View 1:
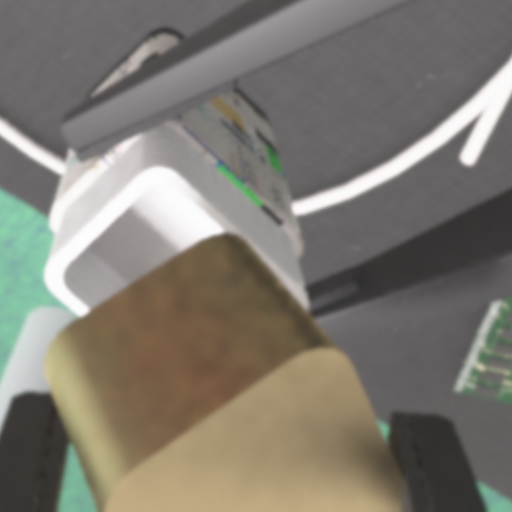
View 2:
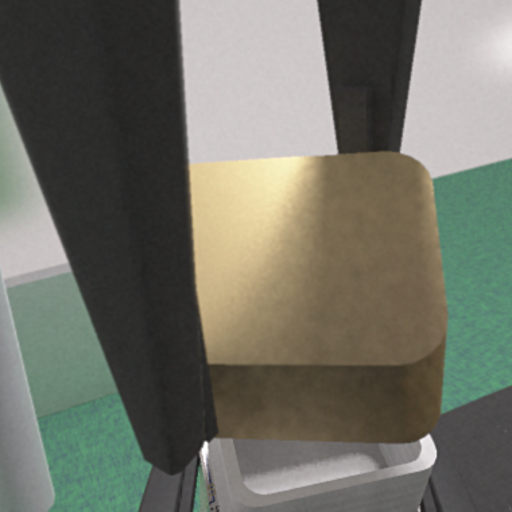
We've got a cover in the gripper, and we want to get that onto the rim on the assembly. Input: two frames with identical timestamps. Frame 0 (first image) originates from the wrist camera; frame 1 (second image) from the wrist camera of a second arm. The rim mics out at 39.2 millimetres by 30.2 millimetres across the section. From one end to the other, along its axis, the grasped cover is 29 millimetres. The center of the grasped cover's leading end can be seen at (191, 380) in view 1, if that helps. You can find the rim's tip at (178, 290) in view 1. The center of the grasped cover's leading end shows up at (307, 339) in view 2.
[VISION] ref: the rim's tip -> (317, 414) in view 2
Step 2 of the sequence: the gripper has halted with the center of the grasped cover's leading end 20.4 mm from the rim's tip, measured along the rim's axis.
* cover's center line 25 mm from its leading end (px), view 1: (263, 502)
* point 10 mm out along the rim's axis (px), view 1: (178, 322)
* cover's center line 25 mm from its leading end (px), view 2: (285, 262)
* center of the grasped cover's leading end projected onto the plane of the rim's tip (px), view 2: (297, 413)
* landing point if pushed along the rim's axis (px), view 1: (189, 307)

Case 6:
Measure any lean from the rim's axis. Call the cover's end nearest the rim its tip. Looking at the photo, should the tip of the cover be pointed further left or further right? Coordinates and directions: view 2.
It should be pointed further left.

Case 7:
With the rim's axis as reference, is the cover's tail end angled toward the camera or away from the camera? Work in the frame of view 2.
toward

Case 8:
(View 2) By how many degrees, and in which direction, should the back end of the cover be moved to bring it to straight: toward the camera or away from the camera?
19°, away from the camera

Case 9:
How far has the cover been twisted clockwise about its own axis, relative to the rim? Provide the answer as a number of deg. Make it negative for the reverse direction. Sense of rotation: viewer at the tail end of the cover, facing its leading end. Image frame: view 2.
21

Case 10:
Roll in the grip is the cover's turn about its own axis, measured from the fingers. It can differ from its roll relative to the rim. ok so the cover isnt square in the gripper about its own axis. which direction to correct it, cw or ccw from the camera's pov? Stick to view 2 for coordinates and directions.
cw

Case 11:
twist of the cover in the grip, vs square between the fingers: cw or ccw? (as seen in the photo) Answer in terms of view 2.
ccw

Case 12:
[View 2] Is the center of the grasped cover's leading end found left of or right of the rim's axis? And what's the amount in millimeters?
left, 3.8 mm

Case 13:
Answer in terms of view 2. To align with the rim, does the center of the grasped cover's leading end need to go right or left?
right

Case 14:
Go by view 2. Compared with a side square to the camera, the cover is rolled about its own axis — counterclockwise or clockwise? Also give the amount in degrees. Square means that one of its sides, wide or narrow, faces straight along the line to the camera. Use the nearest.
clockwise, 18°

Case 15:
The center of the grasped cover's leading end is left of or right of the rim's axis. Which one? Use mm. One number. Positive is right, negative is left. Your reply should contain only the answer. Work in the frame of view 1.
1.8

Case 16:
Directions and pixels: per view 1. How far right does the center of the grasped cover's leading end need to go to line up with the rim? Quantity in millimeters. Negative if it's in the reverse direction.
-1.8
